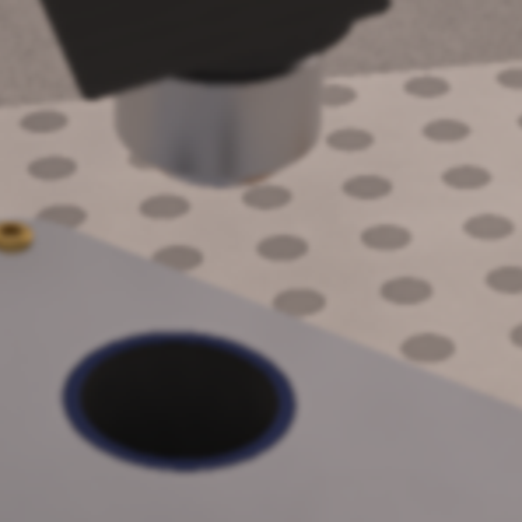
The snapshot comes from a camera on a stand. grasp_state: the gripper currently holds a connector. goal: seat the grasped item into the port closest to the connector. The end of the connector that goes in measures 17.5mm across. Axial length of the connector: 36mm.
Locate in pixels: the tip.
(217, 149)
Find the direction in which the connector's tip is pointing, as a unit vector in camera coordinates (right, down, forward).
[-0.08, 0.78, 0.62]
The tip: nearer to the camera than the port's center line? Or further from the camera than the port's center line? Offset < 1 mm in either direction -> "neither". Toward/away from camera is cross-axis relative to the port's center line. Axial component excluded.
neither
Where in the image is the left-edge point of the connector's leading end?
(145, 146)
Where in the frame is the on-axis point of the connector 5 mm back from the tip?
(218, 98)
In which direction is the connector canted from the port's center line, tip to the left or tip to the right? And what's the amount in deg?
2 degrees right
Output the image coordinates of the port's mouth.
(179, 399)
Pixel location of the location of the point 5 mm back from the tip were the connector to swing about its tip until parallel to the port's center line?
(220, 98)
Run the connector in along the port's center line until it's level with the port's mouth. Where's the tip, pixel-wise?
(203, 399)
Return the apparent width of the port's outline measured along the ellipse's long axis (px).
201
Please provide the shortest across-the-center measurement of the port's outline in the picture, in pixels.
120
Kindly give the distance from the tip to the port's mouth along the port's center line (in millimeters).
26.7
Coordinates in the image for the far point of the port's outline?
(183, 340)
